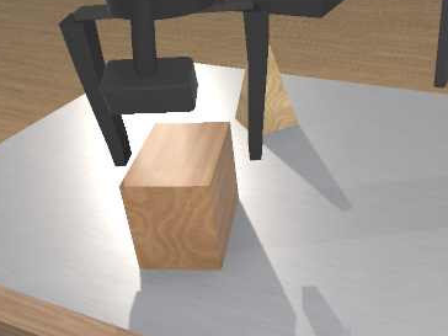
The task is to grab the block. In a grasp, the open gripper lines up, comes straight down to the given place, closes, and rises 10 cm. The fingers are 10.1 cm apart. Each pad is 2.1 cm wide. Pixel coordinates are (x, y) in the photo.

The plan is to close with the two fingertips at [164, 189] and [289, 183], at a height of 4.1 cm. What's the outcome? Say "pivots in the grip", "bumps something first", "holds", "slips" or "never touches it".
bumps something first
